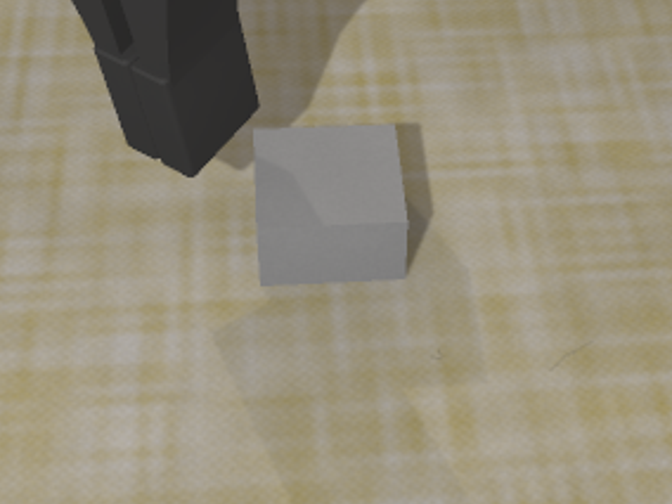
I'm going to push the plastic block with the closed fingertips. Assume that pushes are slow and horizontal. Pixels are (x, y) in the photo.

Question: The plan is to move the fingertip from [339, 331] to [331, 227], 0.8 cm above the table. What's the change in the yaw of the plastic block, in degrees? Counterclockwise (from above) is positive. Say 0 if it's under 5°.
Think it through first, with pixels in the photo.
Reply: In the photo, it goes mostly up.
The center of mass is at [328, 203]. Projected to the push's height, it's at [328, 197].
The push's line passes through the center of mass.
Pushing up, through the center of mass, slides it with almost no turn.
Answer: 0
